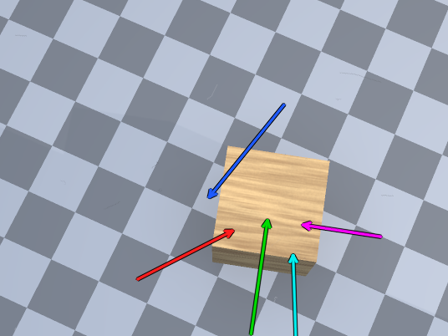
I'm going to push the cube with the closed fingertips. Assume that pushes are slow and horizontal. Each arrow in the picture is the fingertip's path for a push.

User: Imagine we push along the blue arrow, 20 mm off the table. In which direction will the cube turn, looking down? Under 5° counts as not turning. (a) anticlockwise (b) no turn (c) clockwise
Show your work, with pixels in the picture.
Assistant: The push goes from (284, 104) to (209, 196).
In the picture, it goes mostly down.
The center of mass is at (268, 213).
The push's line passes left of the center of mass.
Pushing down, left of the center of mass, turns it counterclockwise.
Answer: a
